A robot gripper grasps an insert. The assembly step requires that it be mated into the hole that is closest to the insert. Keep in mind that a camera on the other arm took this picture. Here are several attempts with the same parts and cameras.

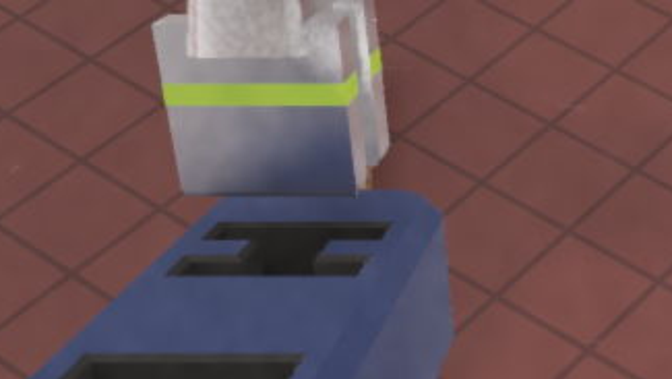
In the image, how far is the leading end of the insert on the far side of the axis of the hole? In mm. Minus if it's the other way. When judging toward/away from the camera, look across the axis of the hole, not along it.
6
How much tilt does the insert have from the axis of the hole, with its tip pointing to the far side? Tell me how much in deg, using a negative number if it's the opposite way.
1

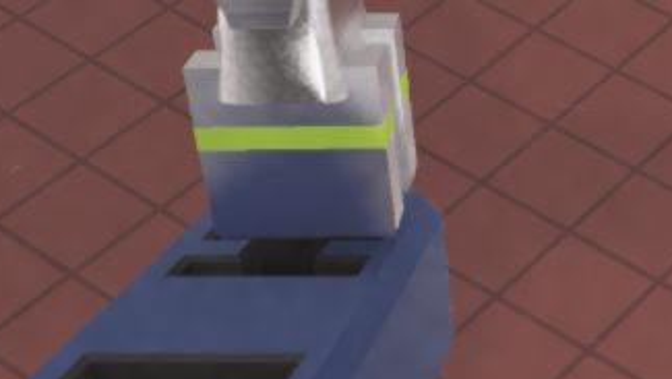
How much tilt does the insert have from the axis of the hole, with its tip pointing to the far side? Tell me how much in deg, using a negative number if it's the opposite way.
6

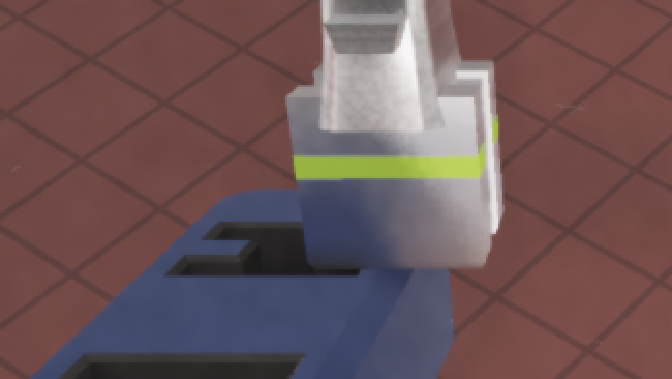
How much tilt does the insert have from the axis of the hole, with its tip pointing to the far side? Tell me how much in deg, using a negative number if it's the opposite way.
0

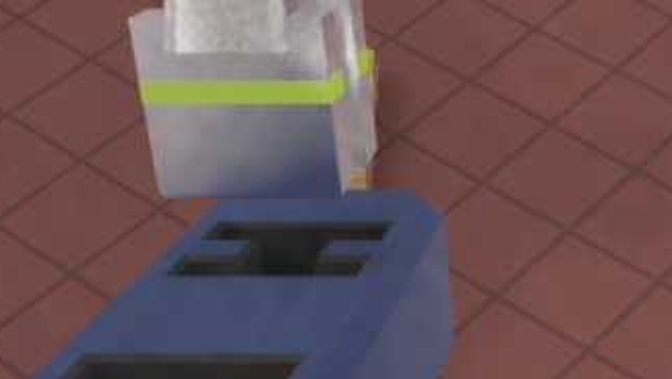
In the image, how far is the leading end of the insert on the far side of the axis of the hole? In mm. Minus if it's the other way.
0
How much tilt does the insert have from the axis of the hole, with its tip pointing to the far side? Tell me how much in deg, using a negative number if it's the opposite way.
0

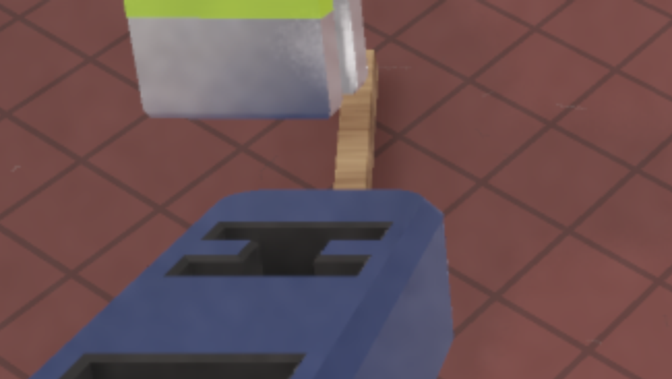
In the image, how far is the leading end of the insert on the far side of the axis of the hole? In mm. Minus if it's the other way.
0

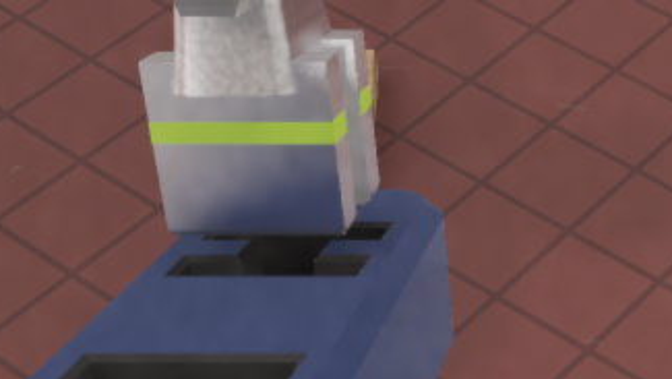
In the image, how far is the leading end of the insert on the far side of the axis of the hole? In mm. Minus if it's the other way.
3
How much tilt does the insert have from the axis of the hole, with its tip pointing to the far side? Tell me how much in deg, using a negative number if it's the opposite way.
0

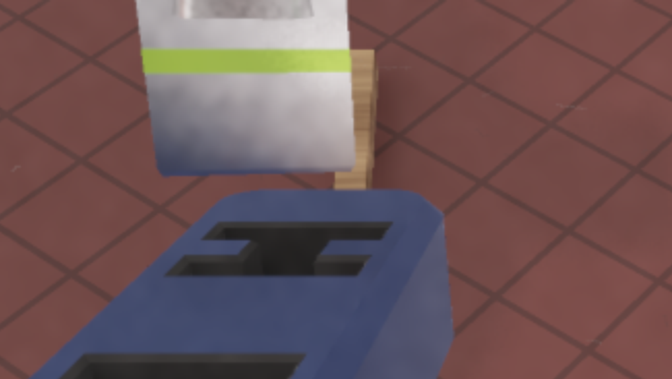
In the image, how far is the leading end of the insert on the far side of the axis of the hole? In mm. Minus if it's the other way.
-7
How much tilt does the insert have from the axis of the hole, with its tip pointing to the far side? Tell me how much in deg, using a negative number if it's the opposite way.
1

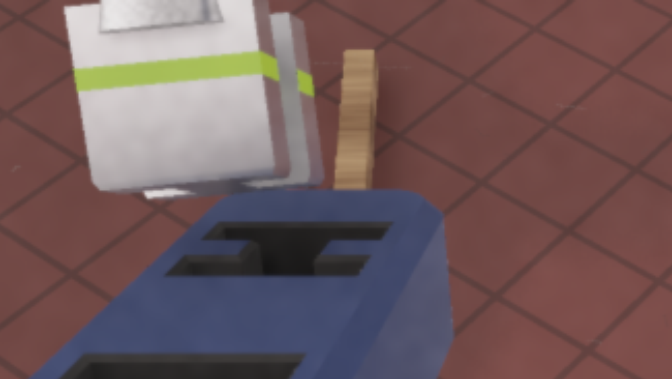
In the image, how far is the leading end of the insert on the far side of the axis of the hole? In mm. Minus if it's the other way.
0
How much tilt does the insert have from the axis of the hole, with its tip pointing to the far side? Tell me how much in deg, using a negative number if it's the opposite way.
-19
